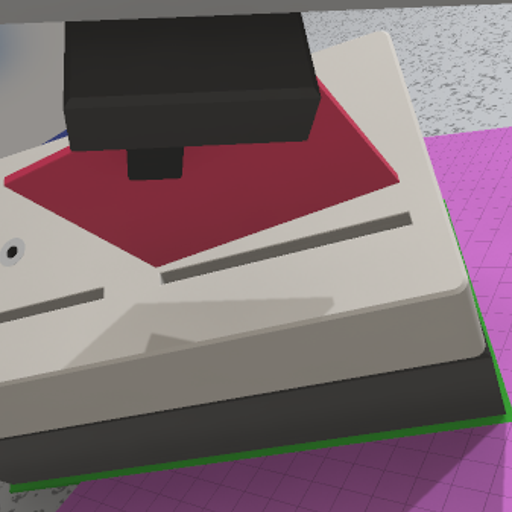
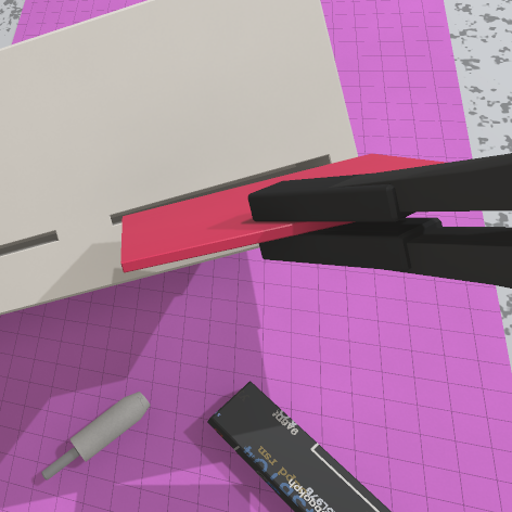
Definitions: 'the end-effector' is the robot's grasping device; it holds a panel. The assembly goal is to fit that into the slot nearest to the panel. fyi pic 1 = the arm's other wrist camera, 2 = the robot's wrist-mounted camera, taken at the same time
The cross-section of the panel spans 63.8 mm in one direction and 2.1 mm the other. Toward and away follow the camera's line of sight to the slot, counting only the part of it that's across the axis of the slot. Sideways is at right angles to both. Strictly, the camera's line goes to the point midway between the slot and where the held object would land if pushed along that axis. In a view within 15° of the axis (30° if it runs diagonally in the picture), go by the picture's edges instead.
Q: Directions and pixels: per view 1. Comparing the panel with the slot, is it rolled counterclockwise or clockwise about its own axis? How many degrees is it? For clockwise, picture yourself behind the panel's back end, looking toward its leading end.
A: 0°
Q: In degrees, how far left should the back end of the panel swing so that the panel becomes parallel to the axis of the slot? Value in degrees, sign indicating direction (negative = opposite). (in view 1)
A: -10
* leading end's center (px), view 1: (266, 225)
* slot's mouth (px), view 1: (277, 250)
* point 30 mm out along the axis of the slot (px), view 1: (234, 192)
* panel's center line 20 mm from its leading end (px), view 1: (223, 192)
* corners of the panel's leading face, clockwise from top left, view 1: (157, 259), (395, 175), (397, 183), (158, 267)
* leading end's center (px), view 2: (239, 190)
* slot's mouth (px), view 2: (217, 191)
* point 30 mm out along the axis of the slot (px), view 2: (259, 194)
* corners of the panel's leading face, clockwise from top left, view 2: (124, 215), (368, 154), (370, 162), (126, 222)
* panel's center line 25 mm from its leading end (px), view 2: (262, 203)
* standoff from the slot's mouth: 13.0 mm
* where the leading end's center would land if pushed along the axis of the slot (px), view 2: (223, 189)
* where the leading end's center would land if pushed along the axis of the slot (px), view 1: (283, 248)
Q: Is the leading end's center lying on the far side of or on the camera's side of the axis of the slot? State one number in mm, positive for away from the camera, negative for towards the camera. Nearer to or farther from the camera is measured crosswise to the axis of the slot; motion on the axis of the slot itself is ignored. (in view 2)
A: 1.5
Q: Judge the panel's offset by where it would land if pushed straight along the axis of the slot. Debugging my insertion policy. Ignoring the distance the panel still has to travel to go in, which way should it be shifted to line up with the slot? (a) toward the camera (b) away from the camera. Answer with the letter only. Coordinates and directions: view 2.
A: a
